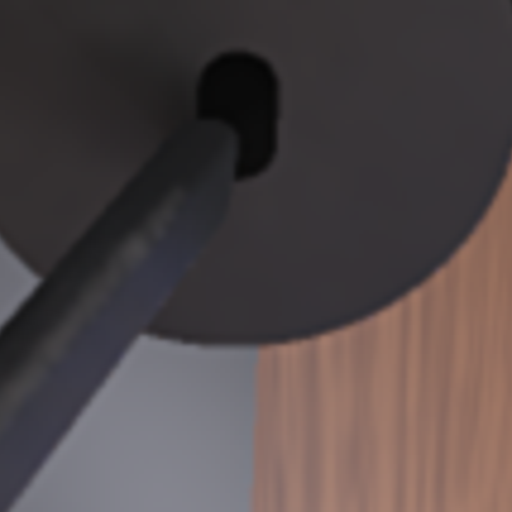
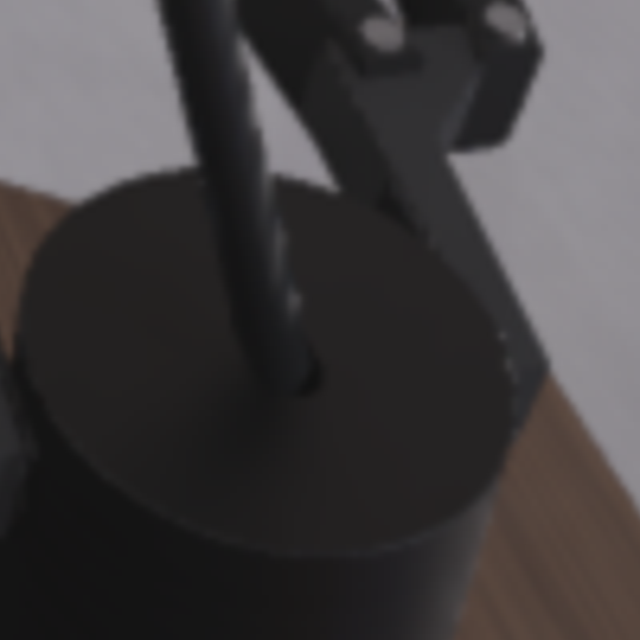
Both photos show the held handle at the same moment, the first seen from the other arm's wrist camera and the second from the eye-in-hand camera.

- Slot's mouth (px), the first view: (237, 116)
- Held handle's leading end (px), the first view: (218, 153)
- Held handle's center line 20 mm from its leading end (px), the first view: (109, 287)
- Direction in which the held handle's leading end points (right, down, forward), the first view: [0.40, -0.43, 0.81]
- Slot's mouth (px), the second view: (277, 348)
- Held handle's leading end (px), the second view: (277, 369)
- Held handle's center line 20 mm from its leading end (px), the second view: (245, 227)
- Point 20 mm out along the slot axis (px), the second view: (315, 176)
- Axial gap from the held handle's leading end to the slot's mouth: 1 mm
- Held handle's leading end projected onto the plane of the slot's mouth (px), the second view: (275, 375)
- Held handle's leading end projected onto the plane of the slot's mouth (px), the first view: (218, 148)
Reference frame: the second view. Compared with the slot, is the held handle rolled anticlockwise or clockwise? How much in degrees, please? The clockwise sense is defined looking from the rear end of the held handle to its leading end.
1° clockwise
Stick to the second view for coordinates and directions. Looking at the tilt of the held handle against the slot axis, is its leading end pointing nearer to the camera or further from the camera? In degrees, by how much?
15° further
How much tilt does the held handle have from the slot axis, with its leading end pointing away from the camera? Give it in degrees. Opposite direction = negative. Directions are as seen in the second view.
+15
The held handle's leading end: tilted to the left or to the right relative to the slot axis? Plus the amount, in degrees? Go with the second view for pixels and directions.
14° right
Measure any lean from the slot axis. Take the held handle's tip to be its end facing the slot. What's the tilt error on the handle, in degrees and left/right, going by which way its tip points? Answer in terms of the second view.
14° right
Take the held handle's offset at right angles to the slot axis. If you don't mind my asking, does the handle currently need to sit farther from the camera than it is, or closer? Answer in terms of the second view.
farther
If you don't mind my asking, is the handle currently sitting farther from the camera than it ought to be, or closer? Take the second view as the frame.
closer
